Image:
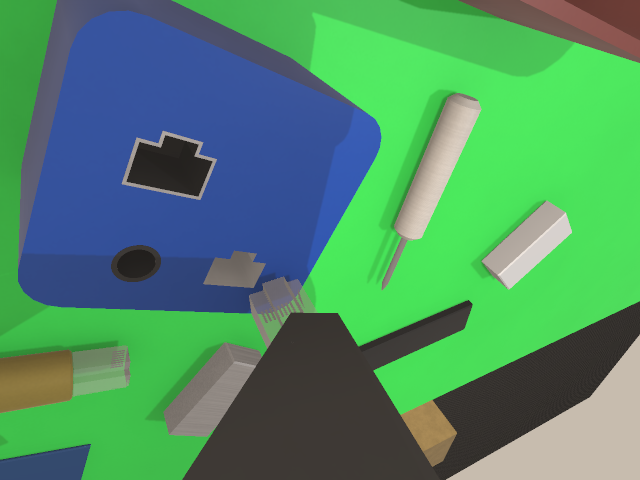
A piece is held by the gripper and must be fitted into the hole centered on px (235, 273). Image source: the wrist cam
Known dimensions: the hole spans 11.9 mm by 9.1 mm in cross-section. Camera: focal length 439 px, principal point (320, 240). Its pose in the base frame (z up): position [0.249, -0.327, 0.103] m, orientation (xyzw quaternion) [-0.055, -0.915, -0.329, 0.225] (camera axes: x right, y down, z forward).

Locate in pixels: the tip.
(274, 295)

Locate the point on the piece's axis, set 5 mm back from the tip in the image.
(282, 311)

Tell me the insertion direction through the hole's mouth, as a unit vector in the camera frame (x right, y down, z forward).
[-0.45, -0.58, 0.68]

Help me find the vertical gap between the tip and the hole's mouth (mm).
1.4

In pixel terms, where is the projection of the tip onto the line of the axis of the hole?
(237, 277)

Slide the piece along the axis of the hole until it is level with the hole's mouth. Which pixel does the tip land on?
(271, 291)

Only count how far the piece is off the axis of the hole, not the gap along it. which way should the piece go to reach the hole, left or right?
left

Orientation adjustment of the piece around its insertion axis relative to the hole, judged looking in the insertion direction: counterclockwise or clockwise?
clockwise

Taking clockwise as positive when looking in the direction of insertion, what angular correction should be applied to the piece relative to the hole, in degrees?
30.4°

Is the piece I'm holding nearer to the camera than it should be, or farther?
It's farther than it should be.

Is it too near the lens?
No

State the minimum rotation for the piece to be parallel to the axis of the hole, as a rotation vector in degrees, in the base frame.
[3, -1, 0]

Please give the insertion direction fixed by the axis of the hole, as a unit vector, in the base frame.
[0.00, 0.00, -1.00]
